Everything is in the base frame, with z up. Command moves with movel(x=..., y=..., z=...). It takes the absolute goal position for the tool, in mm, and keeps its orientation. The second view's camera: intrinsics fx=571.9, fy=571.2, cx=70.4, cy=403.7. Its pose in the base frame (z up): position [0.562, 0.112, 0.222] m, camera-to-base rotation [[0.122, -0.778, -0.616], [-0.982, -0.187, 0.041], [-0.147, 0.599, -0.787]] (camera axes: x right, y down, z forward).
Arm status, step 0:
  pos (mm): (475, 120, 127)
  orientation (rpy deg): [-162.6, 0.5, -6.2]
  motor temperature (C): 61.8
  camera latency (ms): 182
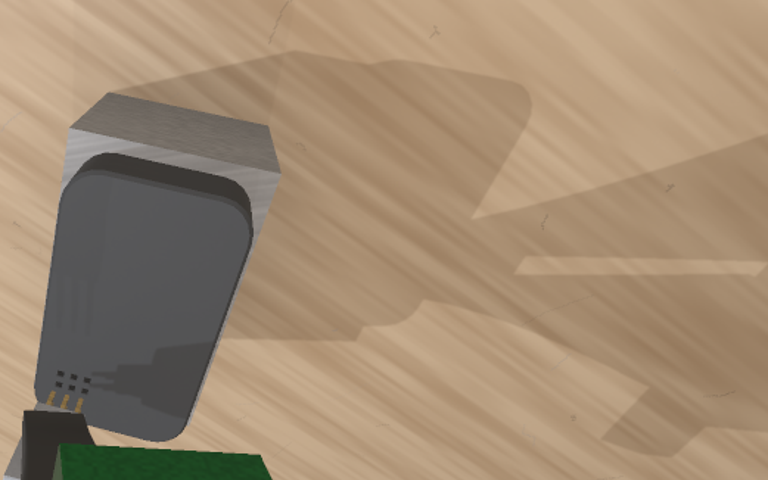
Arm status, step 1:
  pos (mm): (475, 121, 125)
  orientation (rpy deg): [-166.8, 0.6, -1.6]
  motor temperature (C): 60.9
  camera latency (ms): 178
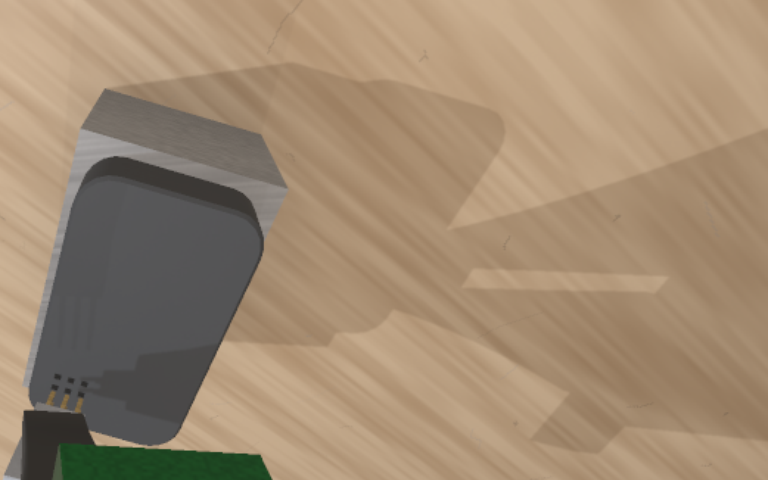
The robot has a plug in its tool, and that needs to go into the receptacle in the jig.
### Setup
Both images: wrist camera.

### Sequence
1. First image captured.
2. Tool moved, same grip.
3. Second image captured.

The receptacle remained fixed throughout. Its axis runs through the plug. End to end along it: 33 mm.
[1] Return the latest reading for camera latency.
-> 178 ms
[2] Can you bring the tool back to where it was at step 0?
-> movel(x=475, y=120, z=127)
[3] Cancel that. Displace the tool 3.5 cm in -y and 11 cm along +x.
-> movel(x=585, y=86, z=125)
